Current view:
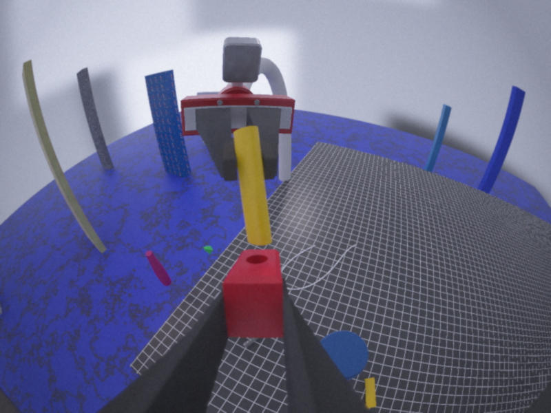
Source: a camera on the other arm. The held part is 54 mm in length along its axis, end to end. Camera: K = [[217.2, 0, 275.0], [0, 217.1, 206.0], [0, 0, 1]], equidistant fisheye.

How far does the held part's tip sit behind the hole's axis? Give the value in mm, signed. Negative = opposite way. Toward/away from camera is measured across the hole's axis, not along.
-1.3

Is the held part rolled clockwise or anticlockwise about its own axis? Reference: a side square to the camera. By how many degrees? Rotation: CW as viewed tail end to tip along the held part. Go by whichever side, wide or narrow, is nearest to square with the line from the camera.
Anticlockwise, 25 degrees

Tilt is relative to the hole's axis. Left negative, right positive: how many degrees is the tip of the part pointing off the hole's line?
6°

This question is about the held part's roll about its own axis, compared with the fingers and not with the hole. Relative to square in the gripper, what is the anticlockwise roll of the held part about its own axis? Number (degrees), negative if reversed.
19

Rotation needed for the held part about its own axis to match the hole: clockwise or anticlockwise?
Clockwise

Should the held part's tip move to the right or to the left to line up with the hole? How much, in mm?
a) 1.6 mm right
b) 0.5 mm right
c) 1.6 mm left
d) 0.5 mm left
c

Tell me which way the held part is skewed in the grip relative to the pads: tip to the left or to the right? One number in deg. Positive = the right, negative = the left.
5

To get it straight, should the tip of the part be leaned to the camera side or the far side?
Lean it 6° to the camera side.

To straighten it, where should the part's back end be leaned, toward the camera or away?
It should be leaned away from the camera.
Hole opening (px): x=256, y=258
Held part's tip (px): x=259, y=240
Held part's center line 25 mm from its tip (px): x=252, y=190
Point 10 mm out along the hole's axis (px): x=256, y=239

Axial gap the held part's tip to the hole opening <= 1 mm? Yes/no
No
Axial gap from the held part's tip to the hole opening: 9.5 mm
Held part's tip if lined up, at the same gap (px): x=256, y=240
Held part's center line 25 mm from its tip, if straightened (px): x=258, y=189
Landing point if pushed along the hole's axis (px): x=260, y=259
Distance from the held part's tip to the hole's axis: 2.0 mm
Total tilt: 9 degrees
